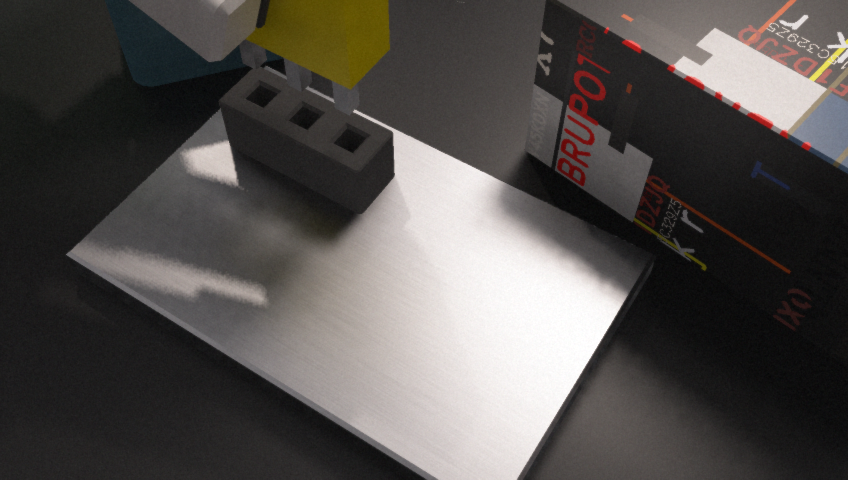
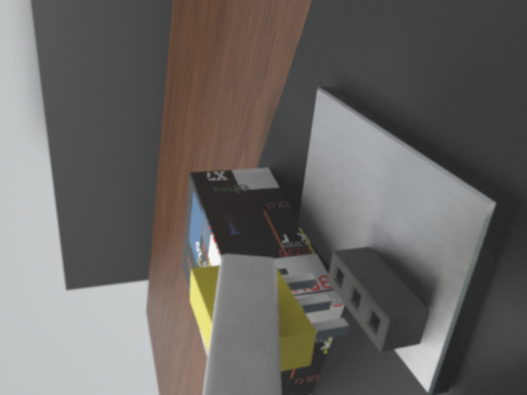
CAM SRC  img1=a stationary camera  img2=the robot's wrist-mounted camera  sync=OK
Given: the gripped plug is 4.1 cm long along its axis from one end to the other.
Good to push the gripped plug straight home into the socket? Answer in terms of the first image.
Yes. It's lined up and straight, so guide it straight in.
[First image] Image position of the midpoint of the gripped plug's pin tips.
(300, 83)
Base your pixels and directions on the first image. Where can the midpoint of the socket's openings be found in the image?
(304, 115)
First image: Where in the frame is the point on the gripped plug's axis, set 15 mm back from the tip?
(292, 27)
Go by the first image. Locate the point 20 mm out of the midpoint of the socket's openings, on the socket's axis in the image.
(294, 46)
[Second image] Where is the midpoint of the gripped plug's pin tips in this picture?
(328, 301)
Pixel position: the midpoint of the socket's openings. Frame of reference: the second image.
(354, 297)
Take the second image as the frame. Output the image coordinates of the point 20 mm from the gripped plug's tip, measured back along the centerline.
(270, 310)
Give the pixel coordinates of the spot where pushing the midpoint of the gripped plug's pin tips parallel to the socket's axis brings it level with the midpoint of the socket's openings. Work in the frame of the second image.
(354, 297)
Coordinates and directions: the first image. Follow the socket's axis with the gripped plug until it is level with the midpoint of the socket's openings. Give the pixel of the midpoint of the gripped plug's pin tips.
(305, 116)
